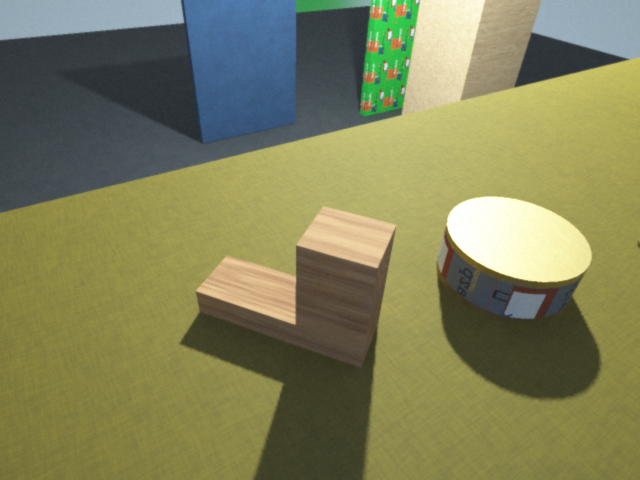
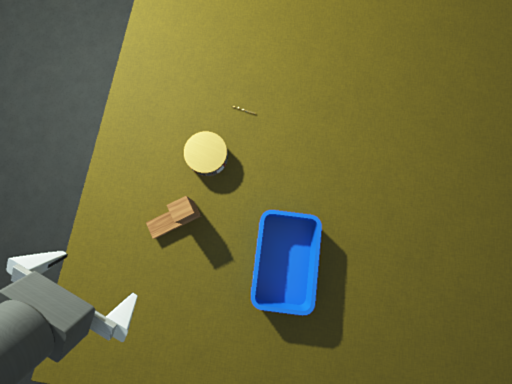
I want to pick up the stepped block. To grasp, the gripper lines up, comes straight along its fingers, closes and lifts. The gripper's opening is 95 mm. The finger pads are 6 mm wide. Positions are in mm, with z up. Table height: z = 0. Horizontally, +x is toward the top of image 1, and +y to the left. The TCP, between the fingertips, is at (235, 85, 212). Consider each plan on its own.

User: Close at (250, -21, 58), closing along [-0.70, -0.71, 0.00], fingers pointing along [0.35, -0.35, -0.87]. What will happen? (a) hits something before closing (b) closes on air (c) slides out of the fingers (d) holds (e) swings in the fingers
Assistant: d

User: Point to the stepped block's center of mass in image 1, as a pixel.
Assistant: (317, 291)

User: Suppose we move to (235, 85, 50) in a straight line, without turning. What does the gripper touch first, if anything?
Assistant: Nothing

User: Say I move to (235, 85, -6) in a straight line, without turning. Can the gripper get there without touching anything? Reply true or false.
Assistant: false
